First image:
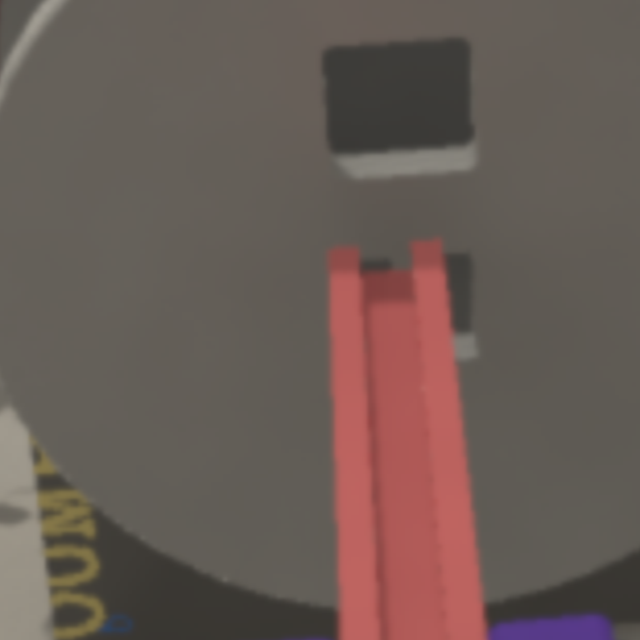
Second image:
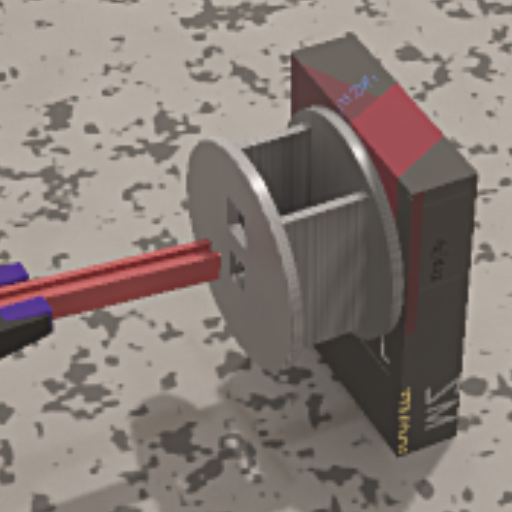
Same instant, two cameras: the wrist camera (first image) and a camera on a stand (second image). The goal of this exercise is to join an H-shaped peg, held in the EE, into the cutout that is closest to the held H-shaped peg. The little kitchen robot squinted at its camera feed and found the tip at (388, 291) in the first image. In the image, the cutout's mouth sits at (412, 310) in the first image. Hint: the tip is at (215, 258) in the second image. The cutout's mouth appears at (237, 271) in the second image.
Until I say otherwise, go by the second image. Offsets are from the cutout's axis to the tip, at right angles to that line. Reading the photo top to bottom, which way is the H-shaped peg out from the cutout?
Toward the top

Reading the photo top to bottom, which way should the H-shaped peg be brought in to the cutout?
Toward the bottom

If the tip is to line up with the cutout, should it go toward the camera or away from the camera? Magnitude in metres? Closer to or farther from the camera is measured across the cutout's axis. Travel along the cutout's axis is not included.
0.0026 m away

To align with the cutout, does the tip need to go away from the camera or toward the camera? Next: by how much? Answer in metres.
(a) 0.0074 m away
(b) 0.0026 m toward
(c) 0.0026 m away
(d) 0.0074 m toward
c

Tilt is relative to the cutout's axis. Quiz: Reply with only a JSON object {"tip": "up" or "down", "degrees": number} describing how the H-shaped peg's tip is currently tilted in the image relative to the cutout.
{"tip": "down", "degrees": 3.8}

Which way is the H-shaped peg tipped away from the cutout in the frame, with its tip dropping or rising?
dropping

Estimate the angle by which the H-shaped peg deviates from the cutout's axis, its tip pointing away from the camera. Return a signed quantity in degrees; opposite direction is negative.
+3.2

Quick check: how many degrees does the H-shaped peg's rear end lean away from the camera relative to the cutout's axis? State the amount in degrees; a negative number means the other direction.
-3.2

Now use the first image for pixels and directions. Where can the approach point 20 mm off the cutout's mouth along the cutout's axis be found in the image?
(425, 451)

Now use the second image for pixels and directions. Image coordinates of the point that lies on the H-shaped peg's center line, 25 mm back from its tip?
(138, 277)

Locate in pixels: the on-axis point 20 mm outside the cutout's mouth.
(177, 290)

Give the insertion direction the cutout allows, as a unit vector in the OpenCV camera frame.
[0.87, -0.35, 0.34]

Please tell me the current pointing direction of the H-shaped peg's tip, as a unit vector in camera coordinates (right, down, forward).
[0.87, -0.29, 0.40]

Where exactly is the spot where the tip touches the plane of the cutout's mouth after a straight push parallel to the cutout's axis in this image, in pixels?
(234, 252)

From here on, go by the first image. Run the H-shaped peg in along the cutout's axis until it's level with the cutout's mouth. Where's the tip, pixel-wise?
(385, 249)
